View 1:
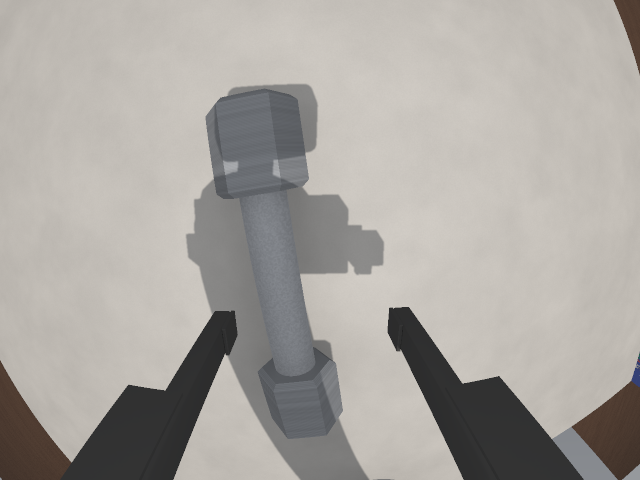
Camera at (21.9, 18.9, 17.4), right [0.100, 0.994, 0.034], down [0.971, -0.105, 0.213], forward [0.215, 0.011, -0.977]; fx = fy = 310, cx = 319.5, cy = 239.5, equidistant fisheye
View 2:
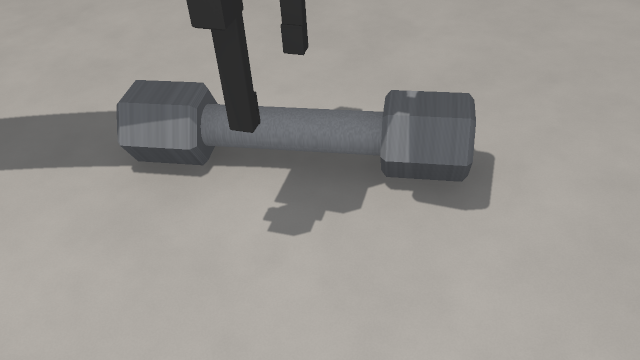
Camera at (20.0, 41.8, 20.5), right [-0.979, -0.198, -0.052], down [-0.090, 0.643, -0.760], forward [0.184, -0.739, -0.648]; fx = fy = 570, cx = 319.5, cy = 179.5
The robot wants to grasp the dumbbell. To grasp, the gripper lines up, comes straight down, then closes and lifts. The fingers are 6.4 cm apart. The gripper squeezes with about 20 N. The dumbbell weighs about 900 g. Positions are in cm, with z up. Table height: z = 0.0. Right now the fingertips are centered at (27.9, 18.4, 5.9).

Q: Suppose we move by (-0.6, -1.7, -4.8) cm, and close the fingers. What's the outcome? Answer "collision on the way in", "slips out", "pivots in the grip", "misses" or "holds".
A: holds
